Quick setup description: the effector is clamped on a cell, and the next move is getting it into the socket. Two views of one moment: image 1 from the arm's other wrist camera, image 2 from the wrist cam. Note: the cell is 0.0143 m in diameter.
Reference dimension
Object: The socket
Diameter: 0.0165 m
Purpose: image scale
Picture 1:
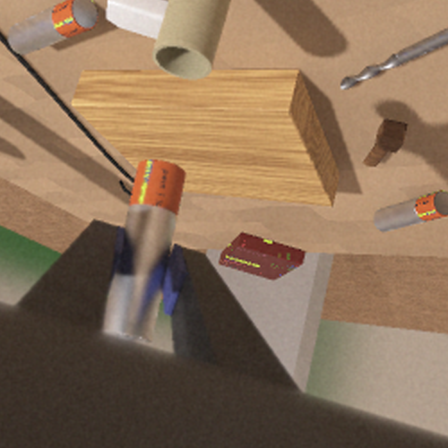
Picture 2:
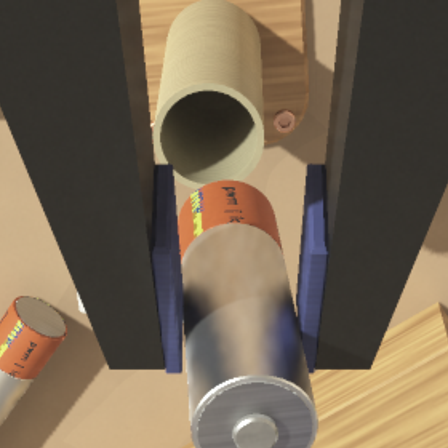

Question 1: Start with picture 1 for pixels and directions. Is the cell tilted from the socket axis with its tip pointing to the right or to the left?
Left
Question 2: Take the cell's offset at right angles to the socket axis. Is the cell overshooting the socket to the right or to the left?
right
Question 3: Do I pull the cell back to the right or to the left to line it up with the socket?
left
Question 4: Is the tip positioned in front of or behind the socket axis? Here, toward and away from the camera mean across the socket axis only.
In front
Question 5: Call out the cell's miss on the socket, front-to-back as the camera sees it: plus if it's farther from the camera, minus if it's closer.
-1 mm
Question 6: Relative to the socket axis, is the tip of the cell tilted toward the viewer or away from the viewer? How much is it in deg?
0.7 deg toward
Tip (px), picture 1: (162, 168)
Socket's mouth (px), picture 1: (181, 62)
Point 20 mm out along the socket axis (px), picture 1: (164, 120)
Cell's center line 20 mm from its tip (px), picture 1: (148, 233)
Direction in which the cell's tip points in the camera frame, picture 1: [0.20, -0.95, 0.24]
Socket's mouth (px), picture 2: (208, 138)
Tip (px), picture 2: (226, 225)
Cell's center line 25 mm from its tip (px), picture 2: (238, 314)
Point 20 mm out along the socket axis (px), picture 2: (206, 189)
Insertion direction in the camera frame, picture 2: [0.00, -0.62, 0.78]
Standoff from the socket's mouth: 3.5 cm
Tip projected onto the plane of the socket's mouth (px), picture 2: (228, 130)
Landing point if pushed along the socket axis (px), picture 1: (192, 63)
